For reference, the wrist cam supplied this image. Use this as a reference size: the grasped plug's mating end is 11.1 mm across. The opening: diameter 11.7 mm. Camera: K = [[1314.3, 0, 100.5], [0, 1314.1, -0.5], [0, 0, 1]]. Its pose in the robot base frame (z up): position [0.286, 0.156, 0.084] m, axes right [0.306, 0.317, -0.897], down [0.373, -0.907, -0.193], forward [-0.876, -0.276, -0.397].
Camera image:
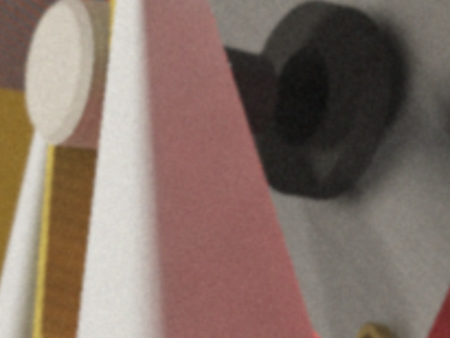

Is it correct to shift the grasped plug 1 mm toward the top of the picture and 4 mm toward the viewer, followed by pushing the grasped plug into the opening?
No. That move goes the wrong way. Swing the grasped plug's back end 3° toward the top of the picture, pivoting on its tip. Shift the grasped plug 1 mm toward the top of the picture and 4 mm away from the viewer. Then guide it straight in.
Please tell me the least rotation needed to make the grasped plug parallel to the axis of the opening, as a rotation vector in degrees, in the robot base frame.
[-2, -2, 0]
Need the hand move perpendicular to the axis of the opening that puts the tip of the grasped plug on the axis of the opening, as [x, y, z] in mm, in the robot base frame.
[-3.6, -0.5, 0.0]
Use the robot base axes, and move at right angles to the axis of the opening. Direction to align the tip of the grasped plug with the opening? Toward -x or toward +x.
-x
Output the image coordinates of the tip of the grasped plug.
(254, 95)
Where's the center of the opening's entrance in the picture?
(300, 96)
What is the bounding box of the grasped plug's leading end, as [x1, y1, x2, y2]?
[233, 54, 277, 136]
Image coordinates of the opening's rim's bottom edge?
(290, 146)
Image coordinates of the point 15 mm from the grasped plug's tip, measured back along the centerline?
(135, 79)
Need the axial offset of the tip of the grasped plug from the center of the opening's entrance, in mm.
8 mm
